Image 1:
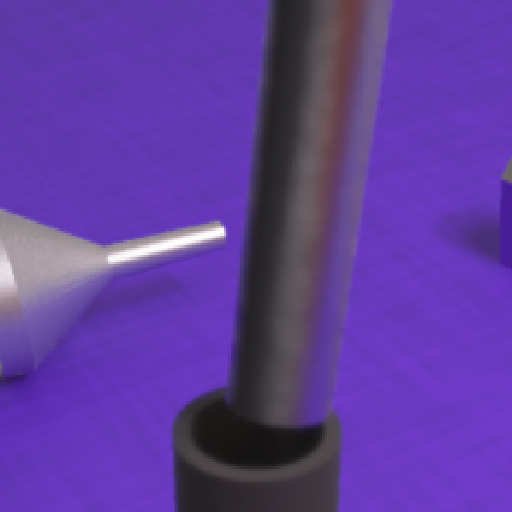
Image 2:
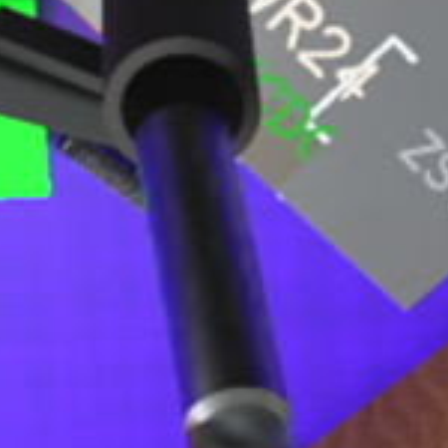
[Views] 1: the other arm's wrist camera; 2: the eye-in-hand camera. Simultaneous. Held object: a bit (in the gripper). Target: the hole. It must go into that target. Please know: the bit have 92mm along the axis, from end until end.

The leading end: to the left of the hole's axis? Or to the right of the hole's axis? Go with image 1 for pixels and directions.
Right
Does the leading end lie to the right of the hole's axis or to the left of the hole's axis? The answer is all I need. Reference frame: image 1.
Right
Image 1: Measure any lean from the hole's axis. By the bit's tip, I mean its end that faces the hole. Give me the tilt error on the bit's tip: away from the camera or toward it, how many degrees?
Toward the camera, 8.8°
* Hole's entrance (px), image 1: (257, 429)
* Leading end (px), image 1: (277, 412)
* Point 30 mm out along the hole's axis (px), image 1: (257, 138)
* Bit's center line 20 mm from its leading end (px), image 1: (303, 212)
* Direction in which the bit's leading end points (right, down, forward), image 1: [-0.11, 0.85, 0.52]
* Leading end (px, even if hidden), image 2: (181, 135)
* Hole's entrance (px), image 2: (182, 109)
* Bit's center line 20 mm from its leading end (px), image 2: (207, 270)
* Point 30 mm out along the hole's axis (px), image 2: (194, 279)
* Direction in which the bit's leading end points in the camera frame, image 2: [-0.18, -0.82, 0.54]
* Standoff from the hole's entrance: 1.6 mm
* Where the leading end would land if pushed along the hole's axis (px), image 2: (181, 127)
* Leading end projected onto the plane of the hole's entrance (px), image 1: (277, 425)
